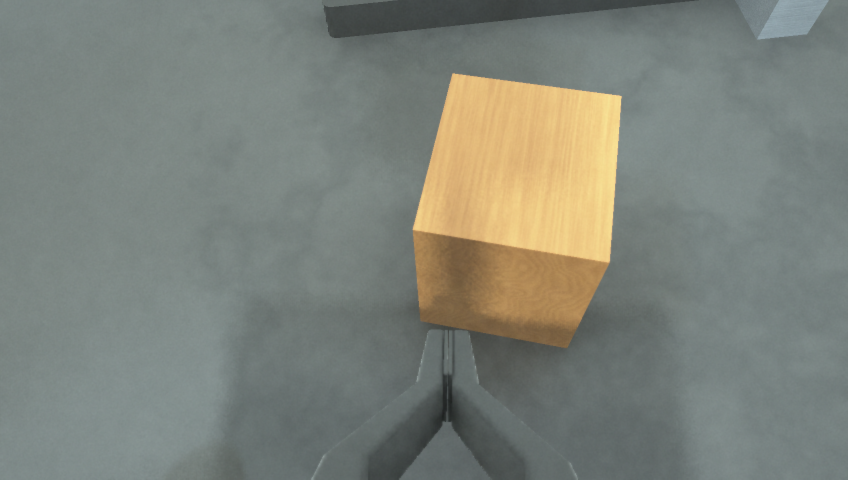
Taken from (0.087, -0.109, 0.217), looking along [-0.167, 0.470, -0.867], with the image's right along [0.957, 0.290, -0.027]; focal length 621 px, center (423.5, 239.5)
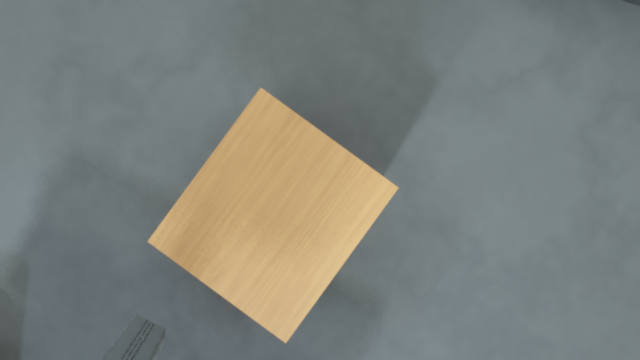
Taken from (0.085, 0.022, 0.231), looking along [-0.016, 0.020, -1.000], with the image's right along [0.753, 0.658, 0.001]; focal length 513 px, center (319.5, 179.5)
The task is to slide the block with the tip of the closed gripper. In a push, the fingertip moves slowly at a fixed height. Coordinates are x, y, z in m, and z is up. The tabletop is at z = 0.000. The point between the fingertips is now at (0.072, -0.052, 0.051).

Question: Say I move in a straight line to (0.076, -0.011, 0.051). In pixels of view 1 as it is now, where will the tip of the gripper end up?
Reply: (497, 233)

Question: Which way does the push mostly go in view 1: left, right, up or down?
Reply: up

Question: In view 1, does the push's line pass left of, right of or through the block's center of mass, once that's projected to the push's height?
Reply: Through it

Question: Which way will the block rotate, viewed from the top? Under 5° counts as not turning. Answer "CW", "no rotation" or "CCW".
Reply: no rotation

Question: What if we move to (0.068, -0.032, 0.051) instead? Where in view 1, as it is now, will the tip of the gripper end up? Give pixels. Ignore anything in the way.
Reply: (452, 286)
